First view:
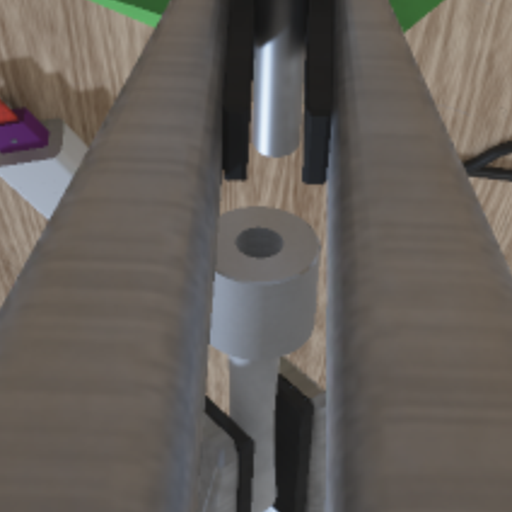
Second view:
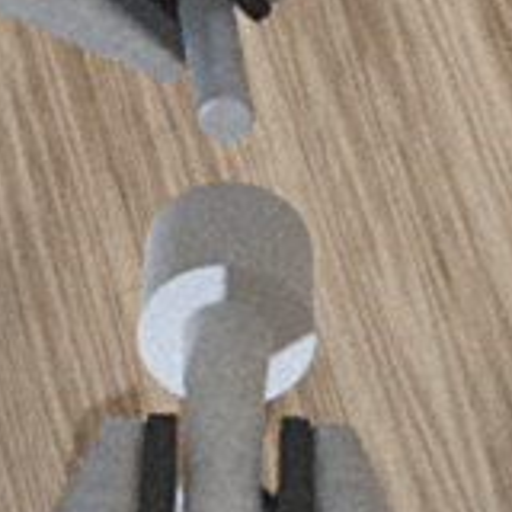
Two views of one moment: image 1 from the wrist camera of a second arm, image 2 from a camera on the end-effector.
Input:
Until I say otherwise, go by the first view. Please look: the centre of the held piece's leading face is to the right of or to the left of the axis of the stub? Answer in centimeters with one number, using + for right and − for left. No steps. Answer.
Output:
-0.2
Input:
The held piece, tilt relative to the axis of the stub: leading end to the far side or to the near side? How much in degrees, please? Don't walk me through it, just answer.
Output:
12° to the far side
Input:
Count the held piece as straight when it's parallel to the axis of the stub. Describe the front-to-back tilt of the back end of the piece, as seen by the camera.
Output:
Leaning toward the camera
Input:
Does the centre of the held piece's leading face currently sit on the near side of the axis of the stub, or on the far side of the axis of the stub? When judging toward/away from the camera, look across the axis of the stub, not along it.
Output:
Near side
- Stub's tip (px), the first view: (276, 141)
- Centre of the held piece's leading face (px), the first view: (259, 242)
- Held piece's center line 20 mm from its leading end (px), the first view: (254, 363)
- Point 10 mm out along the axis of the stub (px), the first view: (273, 199)
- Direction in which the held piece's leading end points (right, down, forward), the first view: [0.05, -0.84, -0.55]
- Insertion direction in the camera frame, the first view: [0.04, -0.71, -0.71]
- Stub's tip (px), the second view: (226, 120)
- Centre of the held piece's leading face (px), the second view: (228, 251)
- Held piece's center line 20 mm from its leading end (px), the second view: (224, 399)
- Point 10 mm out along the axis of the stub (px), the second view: (240, 195)
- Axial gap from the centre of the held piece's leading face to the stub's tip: 1.7 cm
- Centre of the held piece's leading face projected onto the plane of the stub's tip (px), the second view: (207, 123)
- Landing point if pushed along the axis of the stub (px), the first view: (262, 148)
